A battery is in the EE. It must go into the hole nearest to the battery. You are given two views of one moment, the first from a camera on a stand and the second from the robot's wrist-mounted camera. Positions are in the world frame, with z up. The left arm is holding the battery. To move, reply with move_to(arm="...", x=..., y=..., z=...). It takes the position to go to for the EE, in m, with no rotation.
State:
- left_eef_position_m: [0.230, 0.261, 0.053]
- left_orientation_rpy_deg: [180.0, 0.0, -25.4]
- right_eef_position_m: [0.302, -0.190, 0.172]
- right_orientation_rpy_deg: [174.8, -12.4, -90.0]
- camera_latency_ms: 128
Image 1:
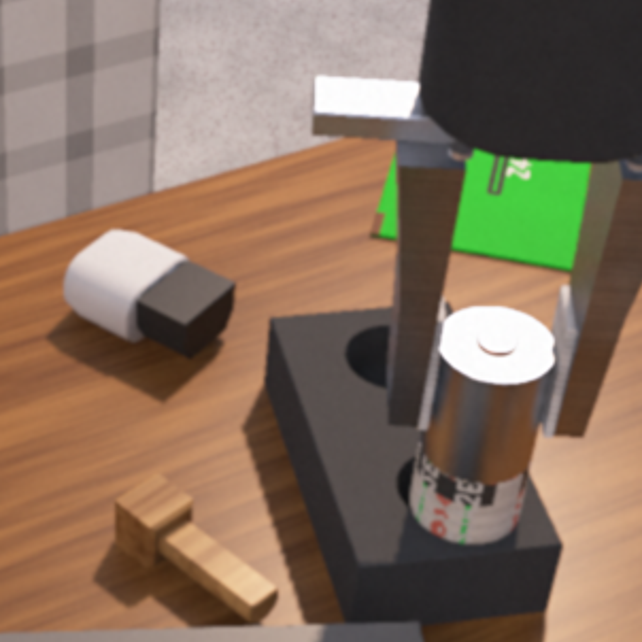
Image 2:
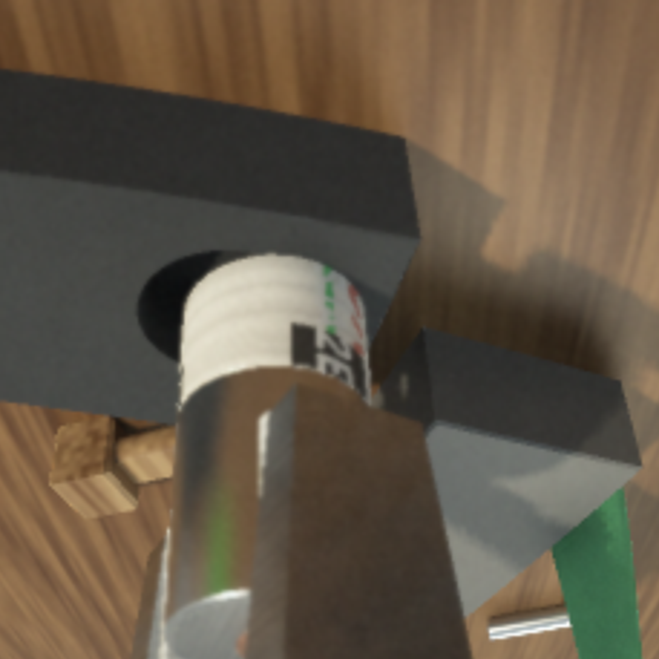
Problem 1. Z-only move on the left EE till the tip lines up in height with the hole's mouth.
move_to(arm="left", x=0.230, y=0.261, z=0.053)
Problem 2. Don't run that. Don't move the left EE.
move_to(arm="left", x=0.230, y=0.261, z=0.053)
